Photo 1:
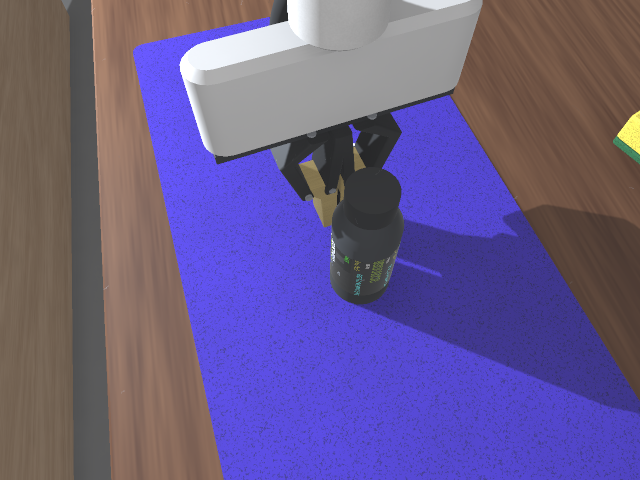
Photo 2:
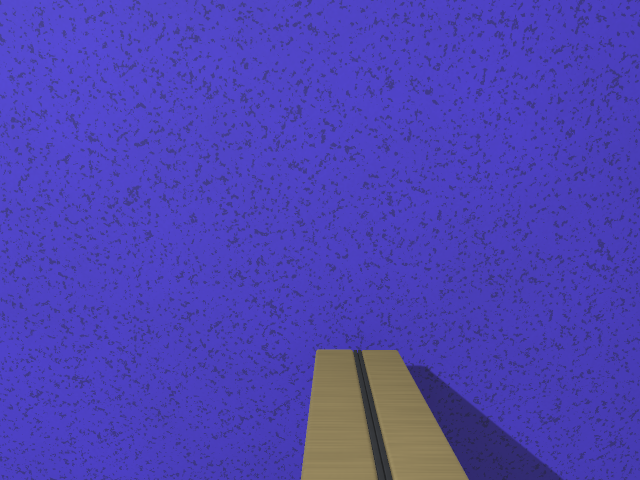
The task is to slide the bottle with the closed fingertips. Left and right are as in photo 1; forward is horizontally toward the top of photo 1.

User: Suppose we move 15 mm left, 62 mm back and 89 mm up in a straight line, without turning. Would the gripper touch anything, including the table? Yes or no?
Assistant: Yes
